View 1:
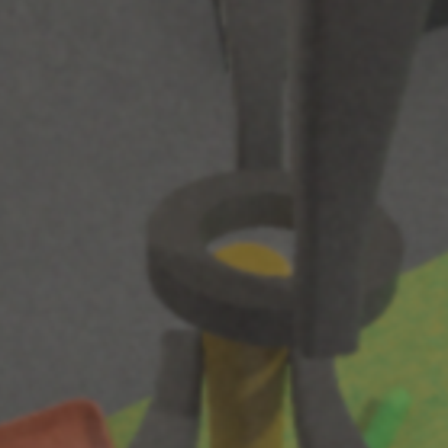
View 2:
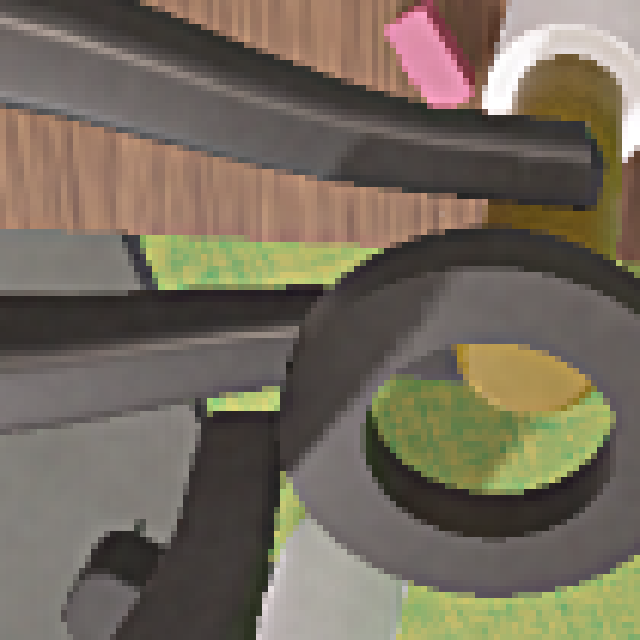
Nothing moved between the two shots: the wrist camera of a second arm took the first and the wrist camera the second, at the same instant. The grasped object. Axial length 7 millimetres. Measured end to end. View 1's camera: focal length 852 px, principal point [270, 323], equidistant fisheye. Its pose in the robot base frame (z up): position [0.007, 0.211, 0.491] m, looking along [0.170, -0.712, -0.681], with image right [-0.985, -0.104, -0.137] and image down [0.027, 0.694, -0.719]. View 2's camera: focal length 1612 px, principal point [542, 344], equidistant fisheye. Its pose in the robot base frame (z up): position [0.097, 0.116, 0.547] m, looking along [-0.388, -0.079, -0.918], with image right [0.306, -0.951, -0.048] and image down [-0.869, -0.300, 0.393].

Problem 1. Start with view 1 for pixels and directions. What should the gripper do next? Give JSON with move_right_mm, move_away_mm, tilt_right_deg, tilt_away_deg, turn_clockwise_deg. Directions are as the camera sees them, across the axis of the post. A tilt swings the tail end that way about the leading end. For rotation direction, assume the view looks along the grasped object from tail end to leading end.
{"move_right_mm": -4.4, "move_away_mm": 2.8, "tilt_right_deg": -3, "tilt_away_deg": -4, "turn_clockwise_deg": 0}
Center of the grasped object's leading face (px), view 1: [272, 267]
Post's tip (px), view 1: [245, 265]
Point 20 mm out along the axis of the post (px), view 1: [245, 164]
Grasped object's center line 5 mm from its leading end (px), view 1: [275, 241]
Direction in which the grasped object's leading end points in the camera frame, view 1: [-0.07, 0.78, 0.63]
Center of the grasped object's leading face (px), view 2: [492, 400]
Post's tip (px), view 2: [530, 358]
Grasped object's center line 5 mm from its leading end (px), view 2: [490, 432]
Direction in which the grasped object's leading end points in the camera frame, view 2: [0.01, -0.58, 0.81]
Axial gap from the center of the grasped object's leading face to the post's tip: 2.0 mm
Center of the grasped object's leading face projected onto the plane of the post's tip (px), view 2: [494, 389]
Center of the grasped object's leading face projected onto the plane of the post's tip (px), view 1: [272, 277]
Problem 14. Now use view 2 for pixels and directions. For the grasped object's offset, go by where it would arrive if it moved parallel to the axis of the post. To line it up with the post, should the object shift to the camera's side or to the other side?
the camera's side
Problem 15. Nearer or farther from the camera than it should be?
farther
